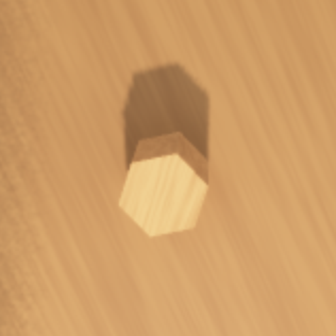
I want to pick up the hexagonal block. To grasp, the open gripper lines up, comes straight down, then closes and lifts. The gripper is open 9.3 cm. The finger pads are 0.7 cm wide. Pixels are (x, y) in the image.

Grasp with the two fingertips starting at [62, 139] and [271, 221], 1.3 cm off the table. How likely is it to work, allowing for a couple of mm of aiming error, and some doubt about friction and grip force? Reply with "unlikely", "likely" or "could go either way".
likely
